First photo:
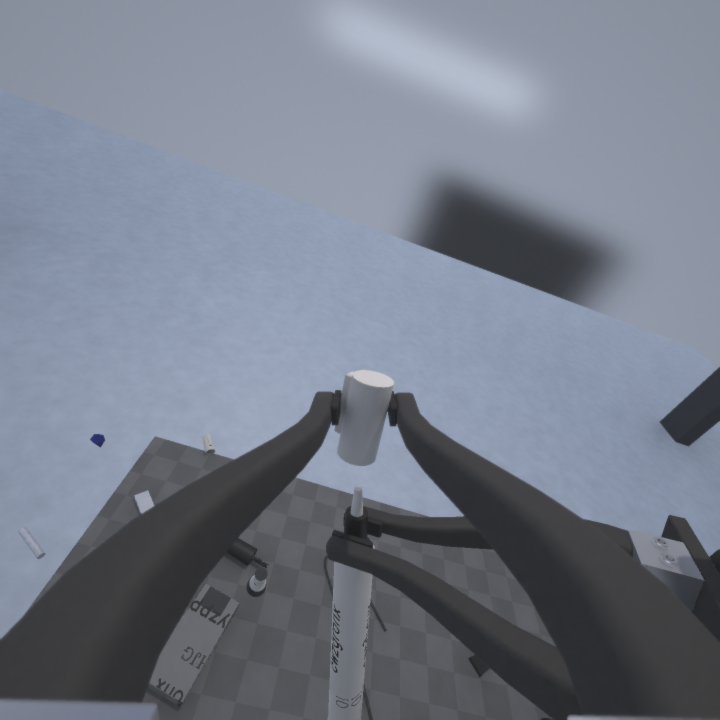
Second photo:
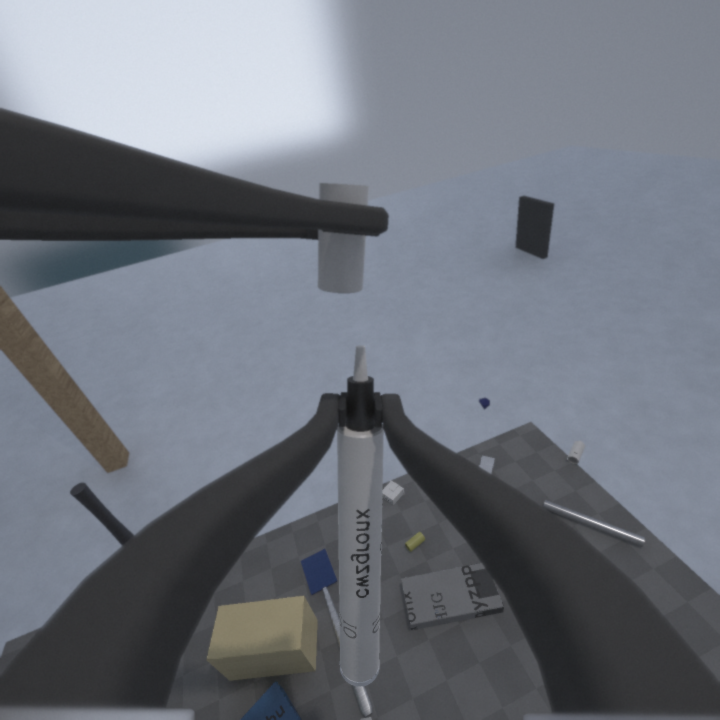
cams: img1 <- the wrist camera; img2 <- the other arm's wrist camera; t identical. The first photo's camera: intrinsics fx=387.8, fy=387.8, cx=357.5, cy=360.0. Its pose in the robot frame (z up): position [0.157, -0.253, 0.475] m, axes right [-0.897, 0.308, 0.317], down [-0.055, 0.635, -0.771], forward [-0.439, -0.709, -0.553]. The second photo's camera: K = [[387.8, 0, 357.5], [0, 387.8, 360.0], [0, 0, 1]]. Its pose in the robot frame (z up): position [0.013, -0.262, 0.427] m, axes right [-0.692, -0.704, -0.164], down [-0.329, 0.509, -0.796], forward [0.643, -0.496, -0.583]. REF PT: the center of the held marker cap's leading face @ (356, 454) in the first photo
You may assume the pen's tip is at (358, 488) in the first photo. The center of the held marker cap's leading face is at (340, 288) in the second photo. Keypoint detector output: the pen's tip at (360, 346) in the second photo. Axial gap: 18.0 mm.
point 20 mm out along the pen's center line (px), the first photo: (361, 440)
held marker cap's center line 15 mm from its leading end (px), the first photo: (365, 415)
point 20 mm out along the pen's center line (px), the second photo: (360, 281)
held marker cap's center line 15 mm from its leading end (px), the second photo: (342, 235)
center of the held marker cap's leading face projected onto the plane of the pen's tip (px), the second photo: (340, 346)
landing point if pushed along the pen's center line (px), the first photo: (353, 498)

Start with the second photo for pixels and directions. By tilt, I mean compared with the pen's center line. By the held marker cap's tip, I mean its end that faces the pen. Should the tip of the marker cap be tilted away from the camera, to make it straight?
No

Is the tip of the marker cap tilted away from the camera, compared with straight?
Yes

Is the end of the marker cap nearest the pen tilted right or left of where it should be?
left

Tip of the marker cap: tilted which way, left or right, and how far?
2.9° to the left

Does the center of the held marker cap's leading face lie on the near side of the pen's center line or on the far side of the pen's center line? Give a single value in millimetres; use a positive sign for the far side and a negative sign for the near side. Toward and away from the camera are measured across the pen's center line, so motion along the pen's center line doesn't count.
-0.5
